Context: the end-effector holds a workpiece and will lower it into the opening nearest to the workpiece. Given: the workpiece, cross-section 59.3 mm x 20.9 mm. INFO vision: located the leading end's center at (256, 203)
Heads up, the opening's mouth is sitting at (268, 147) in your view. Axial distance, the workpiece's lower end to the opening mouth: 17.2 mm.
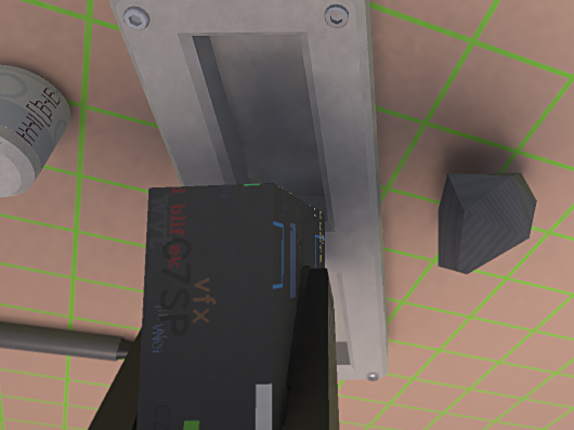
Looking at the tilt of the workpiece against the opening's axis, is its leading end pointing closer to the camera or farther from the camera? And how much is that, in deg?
closer, 33 degrees
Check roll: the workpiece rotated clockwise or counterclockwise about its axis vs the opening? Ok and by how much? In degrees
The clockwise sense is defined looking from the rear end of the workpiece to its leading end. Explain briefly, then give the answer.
Across its leading end, its midline runs from (208, 205) to (304, 201)
Matched to the opening, that would run from (207, 205) to (304, 201)
So it's rolled about 1° counterclockwise
Answer: counterclockwise, 1 degree
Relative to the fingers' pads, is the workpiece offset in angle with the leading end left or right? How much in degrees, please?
left, 1 degree
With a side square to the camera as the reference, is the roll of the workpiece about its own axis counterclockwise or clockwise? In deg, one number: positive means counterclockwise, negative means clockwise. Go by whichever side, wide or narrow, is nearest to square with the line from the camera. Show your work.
Across its leading end, its midline runs from (208, 205) to (304, 201)
Square to the camera, that would run from (205, 203) to (305, 202)
So it's rolled about 14° counterclockwise
Answer: 14
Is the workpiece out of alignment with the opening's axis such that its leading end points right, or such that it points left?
left
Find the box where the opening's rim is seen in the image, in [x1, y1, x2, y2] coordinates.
[189, 39, 327, 228]
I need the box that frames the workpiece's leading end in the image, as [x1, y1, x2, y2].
[148, 182, 324, 216]
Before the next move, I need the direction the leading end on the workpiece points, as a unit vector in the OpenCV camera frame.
[-0.04, -0.98, 0.20]
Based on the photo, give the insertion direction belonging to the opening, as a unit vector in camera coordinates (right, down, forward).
[-0.01, -0.69, 0.72]
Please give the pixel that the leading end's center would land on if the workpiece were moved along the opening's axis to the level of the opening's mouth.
(269, 148)
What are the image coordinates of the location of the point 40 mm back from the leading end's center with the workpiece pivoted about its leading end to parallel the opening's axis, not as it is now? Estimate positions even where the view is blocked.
(214, 385)
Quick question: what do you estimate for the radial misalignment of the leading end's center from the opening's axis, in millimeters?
0.1 mm
